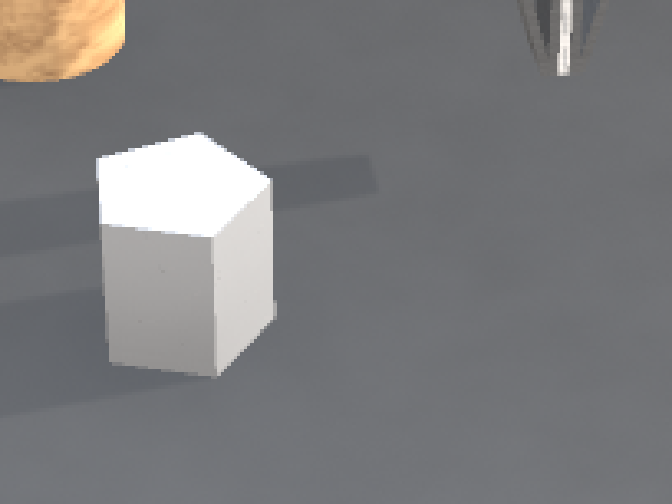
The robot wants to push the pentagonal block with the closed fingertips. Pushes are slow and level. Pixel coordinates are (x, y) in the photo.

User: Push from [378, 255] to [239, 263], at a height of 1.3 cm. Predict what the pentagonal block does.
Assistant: It slides along with almost no turn.
